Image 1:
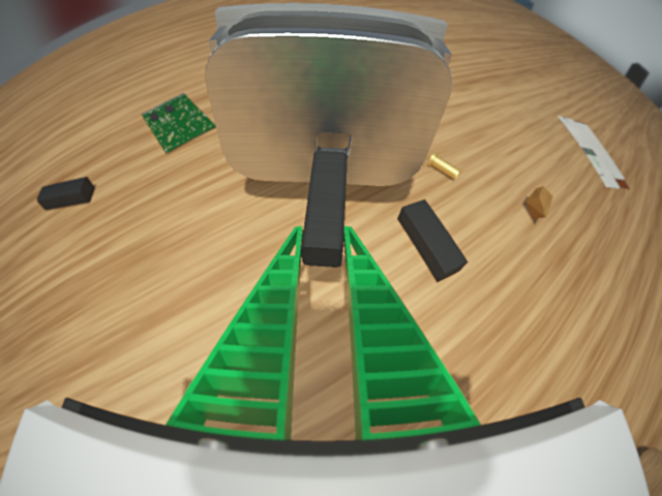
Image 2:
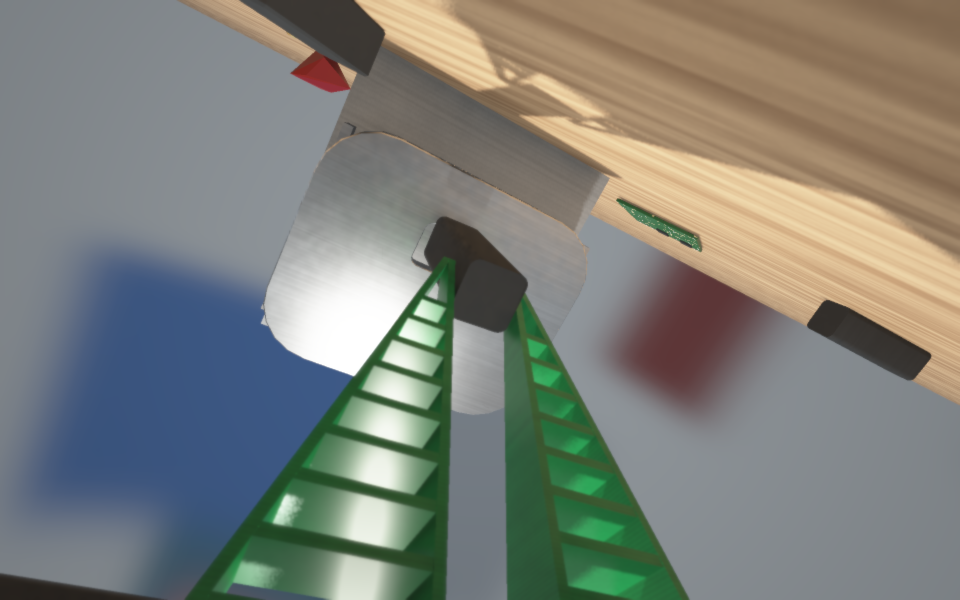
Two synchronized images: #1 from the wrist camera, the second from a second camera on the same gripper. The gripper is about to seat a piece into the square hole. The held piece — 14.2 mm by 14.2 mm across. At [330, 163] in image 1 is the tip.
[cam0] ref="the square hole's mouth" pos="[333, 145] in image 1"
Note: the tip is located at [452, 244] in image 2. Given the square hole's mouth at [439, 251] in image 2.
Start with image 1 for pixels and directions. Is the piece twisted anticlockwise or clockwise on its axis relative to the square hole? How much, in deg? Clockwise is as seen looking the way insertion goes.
3 deg anticlockwise
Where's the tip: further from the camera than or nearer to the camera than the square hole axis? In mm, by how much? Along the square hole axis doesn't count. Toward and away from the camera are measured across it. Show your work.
Image 1: tip at [330, 163], square hole at [333, 145]
Image 2: tip at [452, 244], square hole at [439, 251]
Let g be the gap along the axis, d the offset away from image 1's camera, and s the offset to the right in image 1
s ≈ -1.4 mm
In image 1 it looks 7.5 mm out along the axis: 0.67 g + 0.75 d + 0.01 s = 7.5
In image 2 it looks -0.6 mm out along the axis: 0.26 g - 0.7 d - 0.66 s = -0.6
Solving: g = 6.2 mm, d = 4.5 mm
So: 4.5 mm further
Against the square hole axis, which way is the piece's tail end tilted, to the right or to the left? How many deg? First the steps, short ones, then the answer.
Tip at [330, 163]
30 mm back along its center line: [325, 220]
If it were straight, that would be at [329, 220]
The difference has a component of 4.6 px to the left
At about 2.68 px/mm, that's 4.6 / 2.68 = 1.7 mm
Its tail end leans asin(1.7 / 30) = 3° that way, so its tip points to the right
So: 3 deg left
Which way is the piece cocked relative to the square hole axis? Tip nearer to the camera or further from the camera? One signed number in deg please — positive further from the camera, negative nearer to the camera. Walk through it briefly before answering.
Tip at [330, 163]
30 mm back along its center line: [325, 220]
If it were straight, that would be at [329, 220]
The difference has a component of 0.1 px further from the camera
At about 1.52 px/mm, that's 0.1 / 1.52 = 0.1 mm
Its tail end leans asin(0.1 / 30) = 0° that way
So: 0
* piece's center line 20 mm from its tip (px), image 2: [465, 263]
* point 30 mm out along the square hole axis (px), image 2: [451, 279]
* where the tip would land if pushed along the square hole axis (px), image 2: [449, 239]
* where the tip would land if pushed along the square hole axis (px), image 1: [330, 153]
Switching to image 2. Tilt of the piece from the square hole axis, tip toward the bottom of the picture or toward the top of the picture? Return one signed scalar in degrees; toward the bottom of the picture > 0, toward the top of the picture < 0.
-1
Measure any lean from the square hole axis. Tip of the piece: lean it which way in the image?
Right
